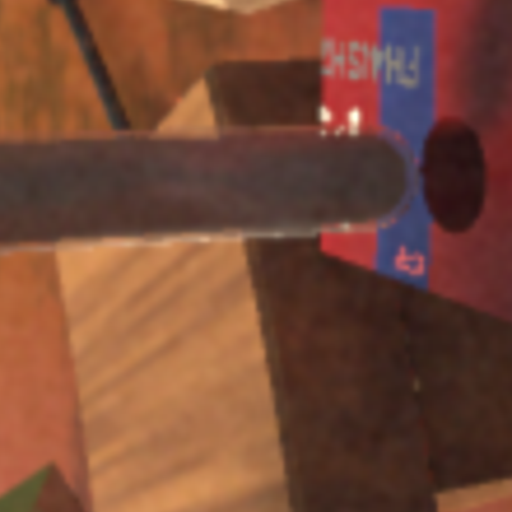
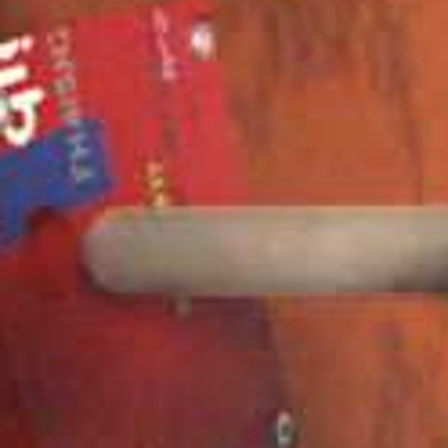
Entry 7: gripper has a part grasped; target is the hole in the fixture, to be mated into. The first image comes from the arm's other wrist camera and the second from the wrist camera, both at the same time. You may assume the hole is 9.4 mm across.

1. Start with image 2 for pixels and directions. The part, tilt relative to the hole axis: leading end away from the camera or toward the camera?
Toward
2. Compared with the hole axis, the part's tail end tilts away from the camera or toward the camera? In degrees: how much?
3 degrees away
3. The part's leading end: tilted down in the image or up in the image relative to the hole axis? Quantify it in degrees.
3 degrees up
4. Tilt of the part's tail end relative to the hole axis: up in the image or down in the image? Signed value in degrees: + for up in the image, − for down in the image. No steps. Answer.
-3
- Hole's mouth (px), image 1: [452, 174]
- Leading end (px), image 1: [406, 175]
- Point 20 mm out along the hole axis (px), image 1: [249, 189]
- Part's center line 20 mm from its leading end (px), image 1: [202, 184]
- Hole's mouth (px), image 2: [50, 253]
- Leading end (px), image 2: [89, 250]
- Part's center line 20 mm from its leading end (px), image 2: [269, 251]
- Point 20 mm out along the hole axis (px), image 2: [216, 242]
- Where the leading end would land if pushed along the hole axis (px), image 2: [51, 252]
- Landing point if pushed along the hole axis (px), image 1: [452, 171]
